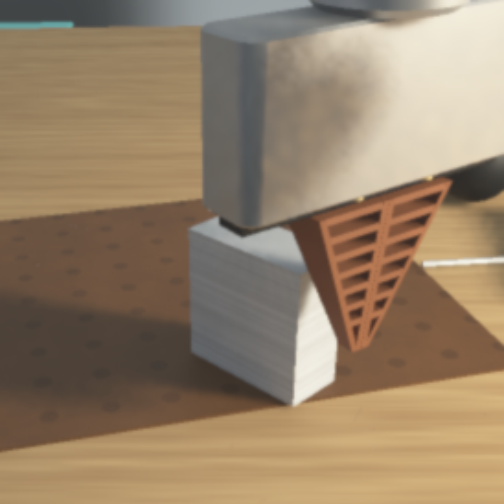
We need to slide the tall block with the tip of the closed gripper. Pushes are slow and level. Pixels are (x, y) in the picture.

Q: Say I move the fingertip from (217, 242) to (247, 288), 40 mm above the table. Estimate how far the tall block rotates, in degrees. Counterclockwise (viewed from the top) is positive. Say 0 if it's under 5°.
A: 8
